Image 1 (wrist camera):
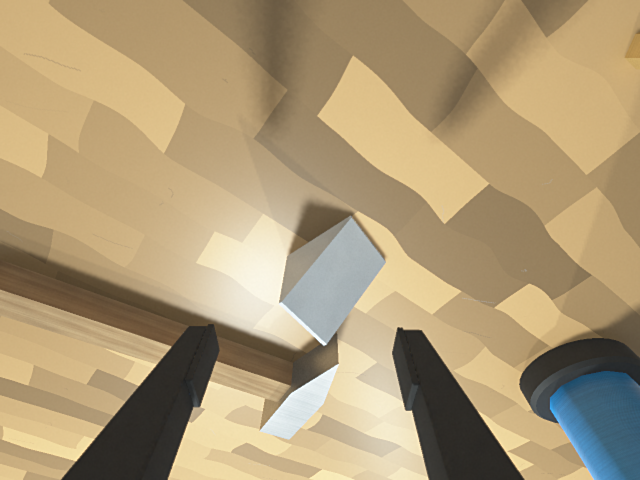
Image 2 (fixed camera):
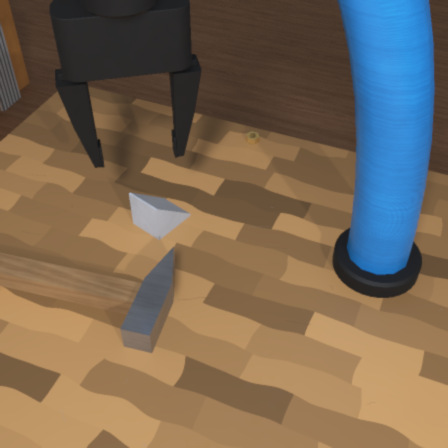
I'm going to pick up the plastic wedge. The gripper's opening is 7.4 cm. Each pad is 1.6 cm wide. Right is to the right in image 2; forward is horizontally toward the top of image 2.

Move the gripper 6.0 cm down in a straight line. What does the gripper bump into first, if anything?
Nothing
